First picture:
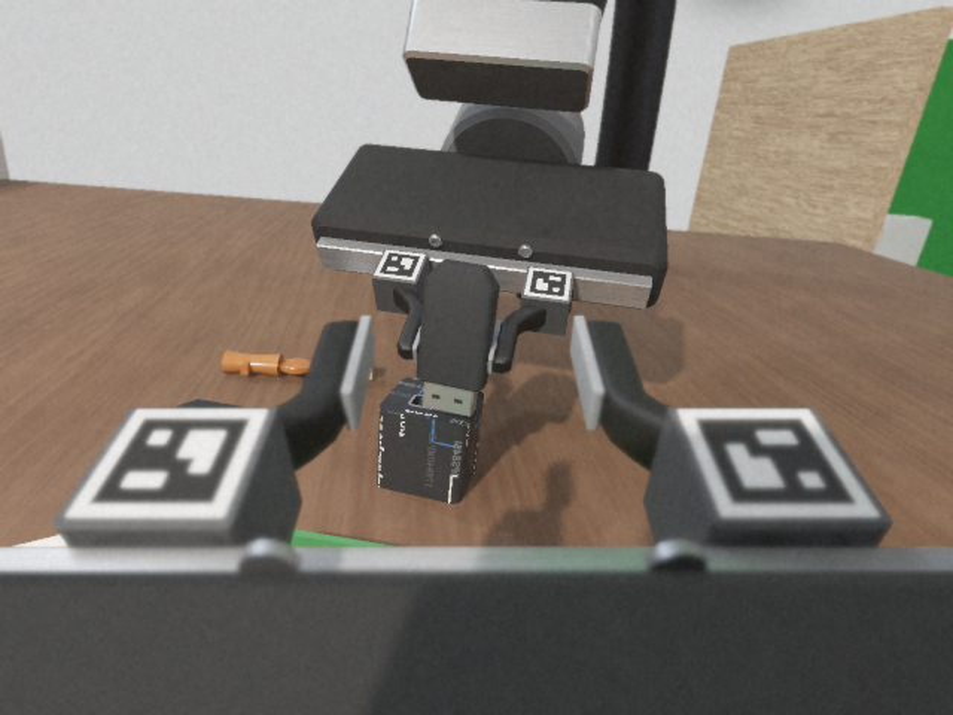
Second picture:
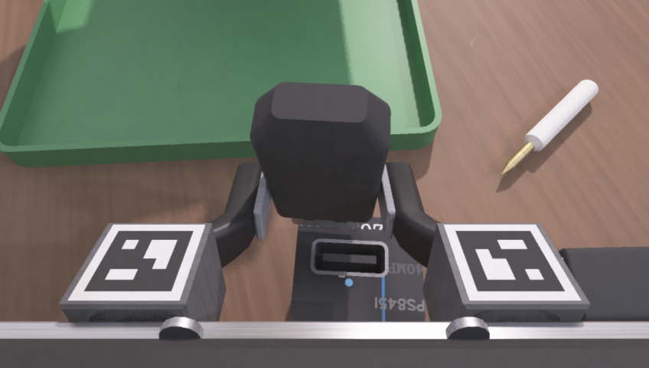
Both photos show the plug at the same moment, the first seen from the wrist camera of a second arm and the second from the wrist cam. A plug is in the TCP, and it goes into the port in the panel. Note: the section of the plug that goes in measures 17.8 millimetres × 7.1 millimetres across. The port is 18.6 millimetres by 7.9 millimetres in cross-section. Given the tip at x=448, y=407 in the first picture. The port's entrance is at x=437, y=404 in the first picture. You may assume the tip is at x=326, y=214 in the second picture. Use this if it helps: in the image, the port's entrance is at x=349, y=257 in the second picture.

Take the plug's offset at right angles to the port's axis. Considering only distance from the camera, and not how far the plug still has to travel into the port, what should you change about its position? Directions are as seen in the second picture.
Move it closer to the camera
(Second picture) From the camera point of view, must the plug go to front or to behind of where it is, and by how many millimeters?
To front, 10.0 mm
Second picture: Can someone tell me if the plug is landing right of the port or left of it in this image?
It's landing left of it.
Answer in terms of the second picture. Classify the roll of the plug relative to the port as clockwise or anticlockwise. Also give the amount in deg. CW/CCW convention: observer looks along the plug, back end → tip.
1° clockwise
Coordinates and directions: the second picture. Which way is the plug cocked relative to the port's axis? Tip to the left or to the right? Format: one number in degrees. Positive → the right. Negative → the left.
1
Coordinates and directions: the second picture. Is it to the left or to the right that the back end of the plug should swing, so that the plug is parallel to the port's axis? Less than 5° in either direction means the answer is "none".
none
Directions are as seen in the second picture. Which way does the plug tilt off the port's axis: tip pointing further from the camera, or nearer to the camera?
Further
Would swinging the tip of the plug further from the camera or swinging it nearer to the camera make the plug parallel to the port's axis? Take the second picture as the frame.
Nearer
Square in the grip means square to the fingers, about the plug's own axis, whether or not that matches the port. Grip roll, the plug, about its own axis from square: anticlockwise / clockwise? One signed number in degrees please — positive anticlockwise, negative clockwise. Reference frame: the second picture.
-5
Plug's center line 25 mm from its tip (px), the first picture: x=456, y=339
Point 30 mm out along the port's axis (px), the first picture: x=443, y=327
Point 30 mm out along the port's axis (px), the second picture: x=356, y=212
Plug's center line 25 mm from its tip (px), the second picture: x=323, y=172
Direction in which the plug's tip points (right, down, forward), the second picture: [0.02, 0.41, 0.91]
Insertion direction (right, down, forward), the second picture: [0.01, 0.46, 0.89]
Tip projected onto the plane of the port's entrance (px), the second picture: x=326, y=220
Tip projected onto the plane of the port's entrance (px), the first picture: x=447, y=420
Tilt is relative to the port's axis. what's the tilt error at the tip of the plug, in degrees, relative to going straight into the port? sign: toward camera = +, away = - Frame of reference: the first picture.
+3°
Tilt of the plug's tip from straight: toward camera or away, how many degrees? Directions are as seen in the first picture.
Toward, 3°
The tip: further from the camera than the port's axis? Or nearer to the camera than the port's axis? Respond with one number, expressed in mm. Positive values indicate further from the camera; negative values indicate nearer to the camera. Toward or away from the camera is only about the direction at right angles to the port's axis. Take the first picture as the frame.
-11.4
